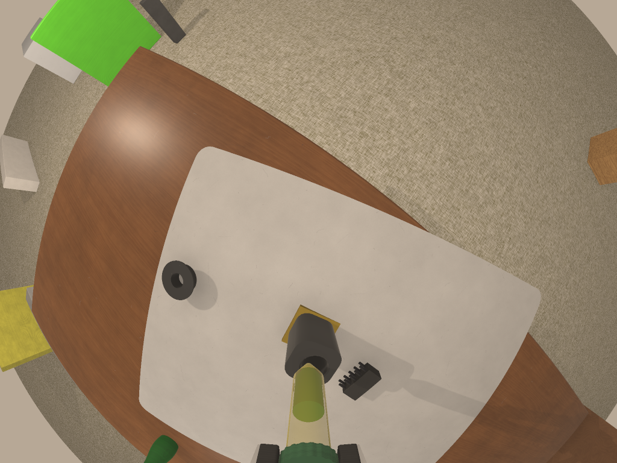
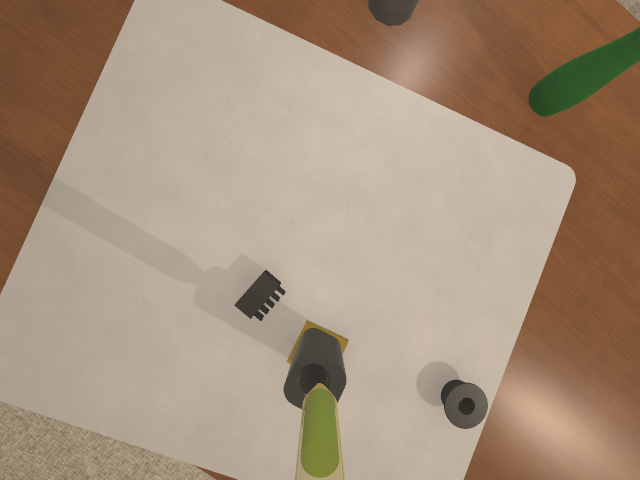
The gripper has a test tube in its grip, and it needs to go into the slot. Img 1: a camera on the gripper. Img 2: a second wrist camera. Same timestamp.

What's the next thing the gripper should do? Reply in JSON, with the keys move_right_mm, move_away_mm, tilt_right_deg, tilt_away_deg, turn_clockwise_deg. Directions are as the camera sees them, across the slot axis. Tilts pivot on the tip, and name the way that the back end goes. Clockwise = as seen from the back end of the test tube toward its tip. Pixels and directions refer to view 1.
{"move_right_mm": 5.0, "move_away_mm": 3.9, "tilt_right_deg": 1, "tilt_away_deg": 3, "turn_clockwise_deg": 0}
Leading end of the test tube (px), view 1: x=308, y=365
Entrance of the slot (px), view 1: x=314, y=367
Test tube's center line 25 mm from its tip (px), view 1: x=308, y=382
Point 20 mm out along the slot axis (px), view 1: x=315, y=381
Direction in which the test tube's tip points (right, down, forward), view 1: [0.00, 0.00, 1.00]
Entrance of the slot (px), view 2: x=313, y=380
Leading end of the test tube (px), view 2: x=319, y=386
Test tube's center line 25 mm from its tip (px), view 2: x=319, y=410
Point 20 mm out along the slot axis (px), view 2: x=311, y=396
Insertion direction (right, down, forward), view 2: [0.02, 0.05, 1.00]
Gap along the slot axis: 2.0 mm
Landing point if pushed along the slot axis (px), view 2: x=320, y=385
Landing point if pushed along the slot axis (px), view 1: x=308, y=364

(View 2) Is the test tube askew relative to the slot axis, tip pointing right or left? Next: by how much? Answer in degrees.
Left, 1°
